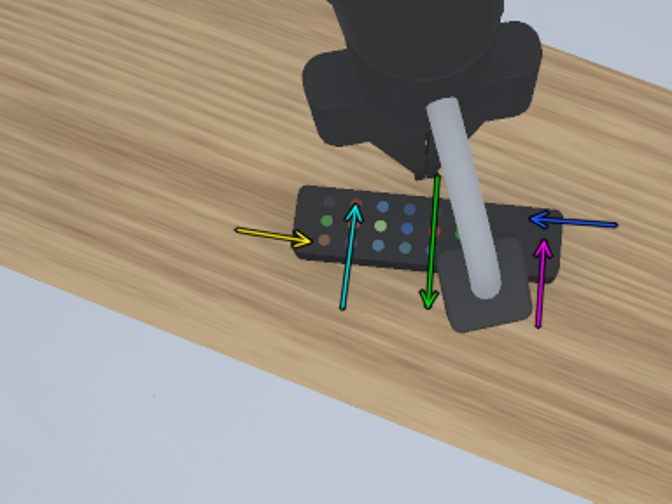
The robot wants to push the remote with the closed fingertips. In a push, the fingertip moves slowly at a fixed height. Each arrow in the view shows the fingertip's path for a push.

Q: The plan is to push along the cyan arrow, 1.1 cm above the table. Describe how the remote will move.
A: It slides, and turns clockwise by about 25° (seen from above).
